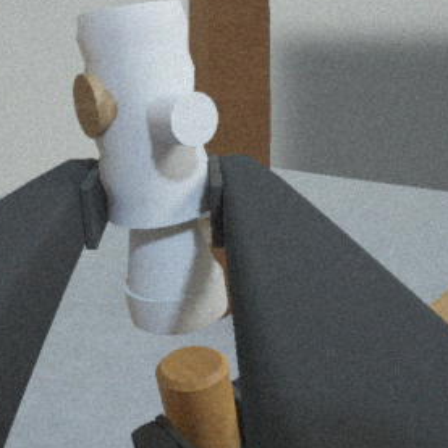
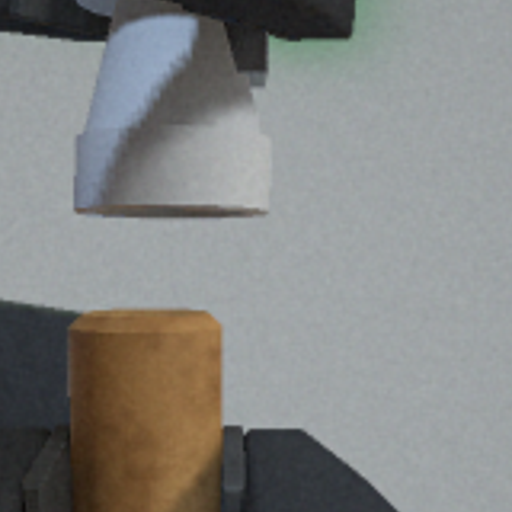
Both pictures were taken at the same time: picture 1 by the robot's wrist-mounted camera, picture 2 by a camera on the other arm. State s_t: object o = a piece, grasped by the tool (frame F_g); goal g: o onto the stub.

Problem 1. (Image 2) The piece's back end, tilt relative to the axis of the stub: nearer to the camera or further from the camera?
Further

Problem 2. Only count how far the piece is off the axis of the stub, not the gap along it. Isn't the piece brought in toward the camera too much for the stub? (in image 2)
No

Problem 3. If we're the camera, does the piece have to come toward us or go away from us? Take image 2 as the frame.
toward us

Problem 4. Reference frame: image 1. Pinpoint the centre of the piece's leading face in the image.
(179, 309)

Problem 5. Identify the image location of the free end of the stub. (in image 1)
(190, 363)

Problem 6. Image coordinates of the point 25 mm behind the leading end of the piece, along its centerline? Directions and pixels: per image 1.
(162, 217)

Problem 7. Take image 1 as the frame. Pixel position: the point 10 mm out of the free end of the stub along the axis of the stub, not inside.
(184, 330)

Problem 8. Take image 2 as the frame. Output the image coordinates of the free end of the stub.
(145, 312)

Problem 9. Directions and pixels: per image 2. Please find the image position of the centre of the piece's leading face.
(171, 213)

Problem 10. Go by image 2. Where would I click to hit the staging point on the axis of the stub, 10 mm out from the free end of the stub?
(145, 227)

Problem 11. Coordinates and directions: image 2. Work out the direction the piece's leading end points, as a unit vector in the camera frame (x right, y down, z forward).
[-0.01, 1.00, 0.05]

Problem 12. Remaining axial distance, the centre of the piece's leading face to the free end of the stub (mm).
11.8 mm

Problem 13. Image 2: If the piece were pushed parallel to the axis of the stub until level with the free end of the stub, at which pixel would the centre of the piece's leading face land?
(171, 309)

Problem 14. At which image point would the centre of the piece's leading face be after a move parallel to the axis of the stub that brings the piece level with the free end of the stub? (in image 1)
(186, 347)

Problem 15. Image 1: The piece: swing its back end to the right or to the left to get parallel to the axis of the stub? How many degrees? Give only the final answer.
0.6° right
